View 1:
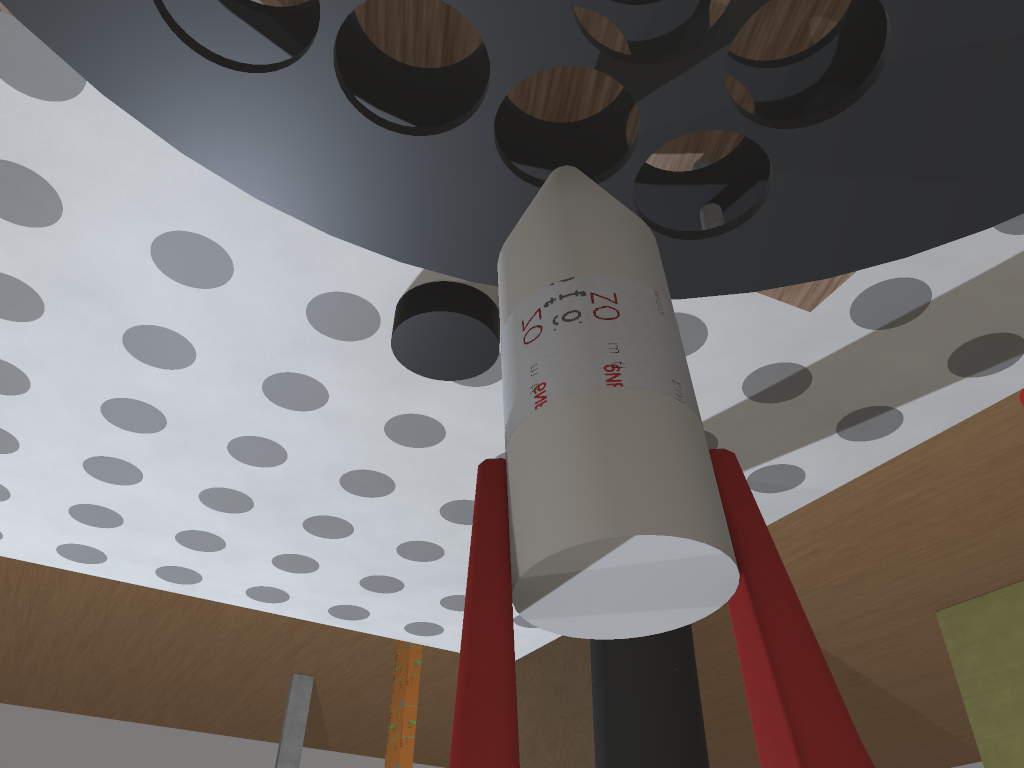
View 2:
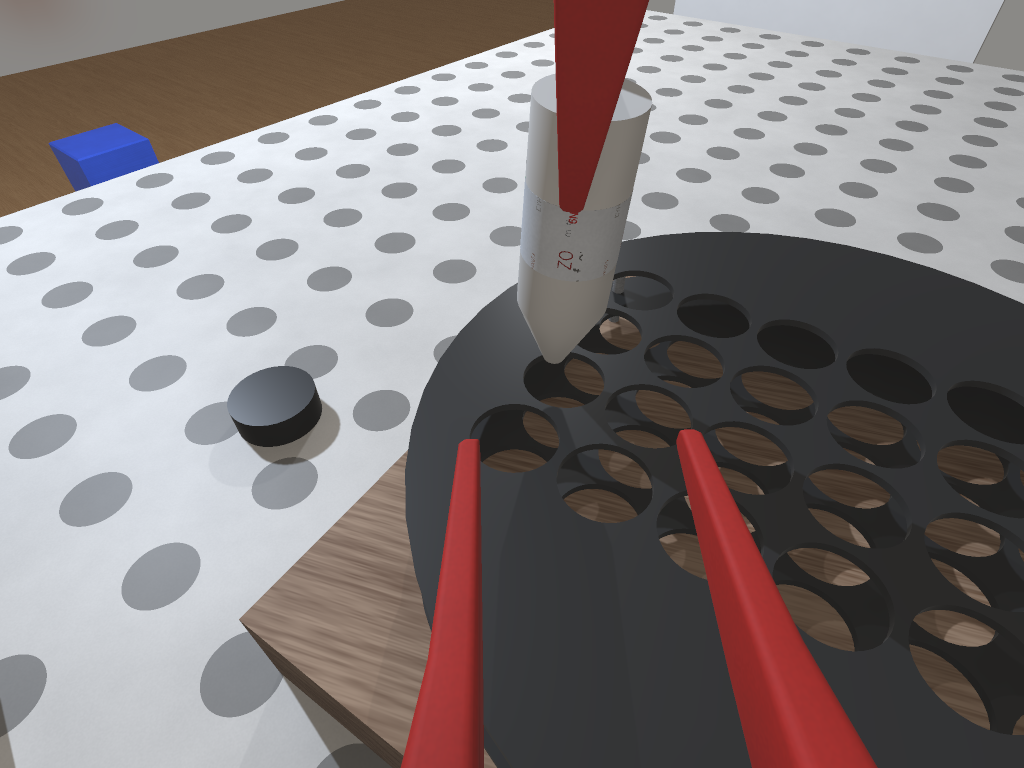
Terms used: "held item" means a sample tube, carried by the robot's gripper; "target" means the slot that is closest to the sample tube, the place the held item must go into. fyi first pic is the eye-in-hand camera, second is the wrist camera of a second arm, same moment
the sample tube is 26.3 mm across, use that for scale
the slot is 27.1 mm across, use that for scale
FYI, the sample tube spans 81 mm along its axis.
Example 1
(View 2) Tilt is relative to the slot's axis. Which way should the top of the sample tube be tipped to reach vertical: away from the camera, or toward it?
away
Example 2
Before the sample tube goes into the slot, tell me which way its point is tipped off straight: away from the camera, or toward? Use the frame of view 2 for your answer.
Away
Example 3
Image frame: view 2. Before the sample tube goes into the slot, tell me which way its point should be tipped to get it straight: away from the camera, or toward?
Toward
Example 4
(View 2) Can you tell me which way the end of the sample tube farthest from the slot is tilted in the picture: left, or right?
Right
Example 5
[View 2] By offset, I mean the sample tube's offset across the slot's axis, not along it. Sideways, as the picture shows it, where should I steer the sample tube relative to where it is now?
Further right
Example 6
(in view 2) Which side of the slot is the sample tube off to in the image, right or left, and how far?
Left, 4 mm
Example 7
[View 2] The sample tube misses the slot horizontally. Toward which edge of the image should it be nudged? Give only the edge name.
right
